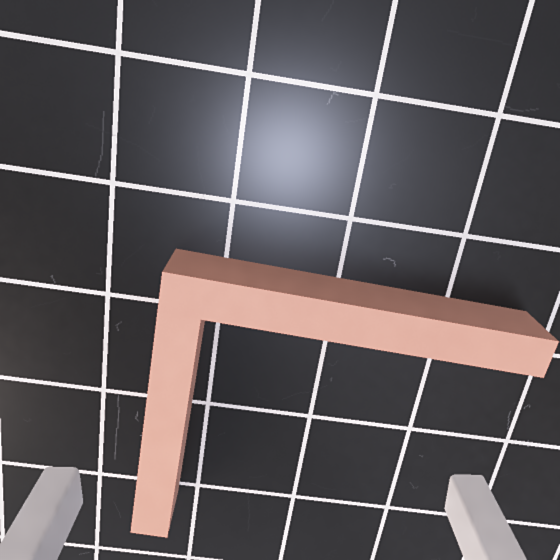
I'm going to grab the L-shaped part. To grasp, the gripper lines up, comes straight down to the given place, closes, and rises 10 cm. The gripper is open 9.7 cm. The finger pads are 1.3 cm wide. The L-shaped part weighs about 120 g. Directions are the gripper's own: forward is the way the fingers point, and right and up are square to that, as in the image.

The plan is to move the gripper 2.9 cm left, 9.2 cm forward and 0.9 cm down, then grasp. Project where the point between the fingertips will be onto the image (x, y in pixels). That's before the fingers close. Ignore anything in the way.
[201, 351]

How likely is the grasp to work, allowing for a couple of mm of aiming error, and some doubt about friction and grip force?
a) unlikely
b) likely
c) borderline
b

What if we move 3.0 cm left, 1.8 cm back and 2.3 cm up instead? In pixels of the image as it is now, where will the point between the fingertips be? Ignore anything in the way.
[126, 460]

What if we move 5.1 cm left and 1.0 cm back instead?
[55, 515]

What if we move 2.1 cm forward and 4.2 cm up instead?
[269, 311]

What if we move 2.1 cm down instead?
[263, 550]

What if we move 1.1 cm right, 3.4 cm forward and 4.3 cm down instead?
[295, 518]

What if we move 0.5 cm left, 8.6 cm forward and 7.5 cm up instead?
[261, 155]

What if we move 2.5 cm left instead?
[172, 487]

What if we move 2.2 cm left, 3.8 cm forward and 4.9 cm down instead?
[204, 519]
